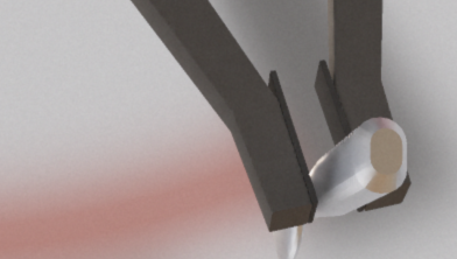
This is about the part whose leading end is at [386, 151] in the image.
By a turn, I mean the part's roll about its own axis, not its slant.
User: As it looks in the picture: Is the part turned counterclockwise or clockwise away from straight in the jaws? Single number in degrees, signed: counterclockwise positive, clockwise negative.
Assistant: -15
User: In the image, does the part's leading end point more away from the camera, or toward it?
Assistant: Toward
